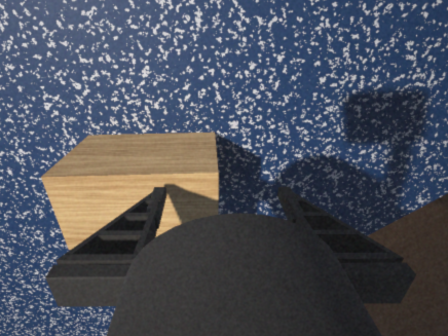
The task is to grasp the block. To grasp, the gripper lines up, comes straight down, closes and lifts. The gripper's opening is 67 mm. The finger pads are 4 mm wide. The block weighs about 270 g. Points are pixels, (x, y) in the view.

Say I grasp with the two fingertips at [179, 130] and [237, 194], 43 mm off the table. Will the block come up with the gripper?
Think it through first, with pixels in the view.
Way in: clear.
The fingers overlap it by 24 mm from their tips.
They meet a corner or a slope.
That's too steep for friction to hold.
Answer: No.
